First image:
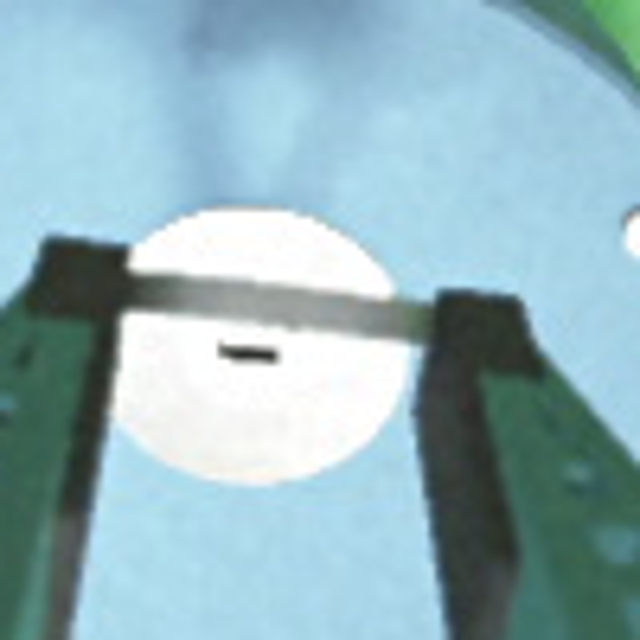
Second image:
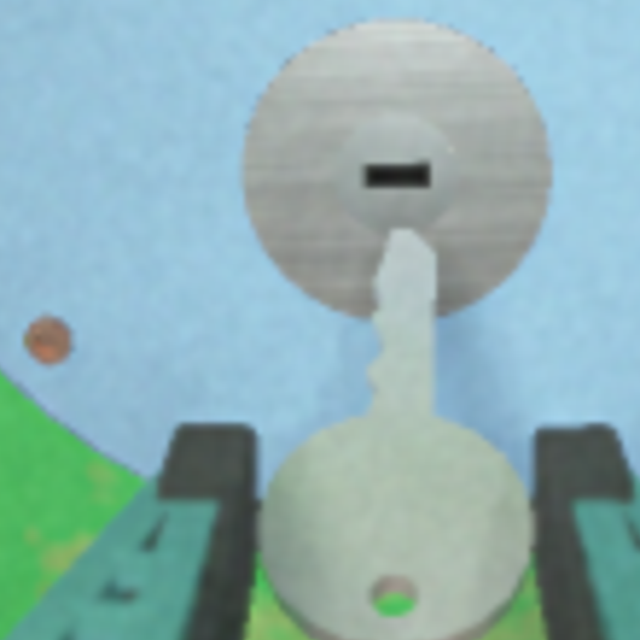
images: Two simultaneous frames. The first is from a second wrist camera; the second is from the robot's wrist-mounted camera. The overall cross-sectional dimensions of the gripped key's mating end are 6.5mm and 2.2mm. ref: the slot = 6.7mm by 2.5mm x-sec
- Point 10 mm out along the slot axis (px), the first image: (246, 405)
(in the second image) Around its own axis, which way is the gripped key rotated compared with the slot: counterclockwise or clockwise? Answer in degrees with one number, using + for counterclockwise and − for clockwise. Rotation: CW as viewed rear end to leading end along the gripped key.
-3
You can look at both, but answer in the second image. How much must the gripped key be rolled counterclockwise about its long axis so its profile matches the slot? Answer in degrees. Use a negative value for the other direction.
3
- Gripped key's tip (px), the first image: (248, 323)
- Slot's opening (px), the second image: (396, 175)
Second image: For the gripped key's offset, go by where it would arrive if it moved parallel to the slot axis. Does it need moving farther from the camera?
No.
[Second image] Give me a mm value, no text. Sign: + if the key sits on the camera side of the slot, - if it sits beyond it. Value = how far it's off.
-5
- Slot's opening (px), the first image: (247, 353)
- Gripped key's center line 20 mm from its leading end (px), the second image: (398, 401)
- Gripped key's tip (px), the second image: (402, 236)
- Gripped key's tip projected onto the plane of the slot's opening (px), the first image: (248, 306)
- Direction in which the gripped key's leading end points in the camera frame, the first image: [-0.12, 0.23, 0.97]
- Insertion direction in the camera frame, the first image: [-0.03, -0.29, 0.96]
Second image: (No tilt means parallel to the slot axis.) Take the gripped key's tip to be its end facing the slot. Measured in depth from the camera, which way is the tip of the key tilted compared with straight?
Toward the camera
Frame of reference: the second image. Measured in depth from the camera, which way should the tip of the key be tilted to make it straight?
Away from the camera
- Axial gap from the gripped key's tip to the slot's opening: 3 mm
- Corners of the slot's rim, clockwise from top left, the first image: (214, 339), (282, 345), (280, 367), (212, 361)
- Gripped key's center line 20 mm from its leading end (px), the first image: (265, 317)
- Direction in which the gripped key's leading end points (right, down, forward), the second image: [0.00, -0.70, 0.71]
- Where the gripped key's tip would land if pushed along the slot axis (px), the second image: (402, 226)
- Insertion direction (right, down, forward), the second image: [-0.02, -0.25, 0.97]
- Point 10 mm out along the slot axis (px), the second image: (395, 202)
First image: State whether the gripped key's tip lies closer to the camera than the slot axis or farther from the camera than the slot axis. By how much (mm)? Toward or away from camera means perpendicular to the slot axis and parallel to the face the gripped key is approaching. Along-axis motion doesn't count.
5 mm closer
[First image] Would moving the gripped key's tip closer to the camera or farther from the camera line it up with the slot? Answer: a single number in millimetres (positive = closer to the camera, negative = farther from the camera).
-5
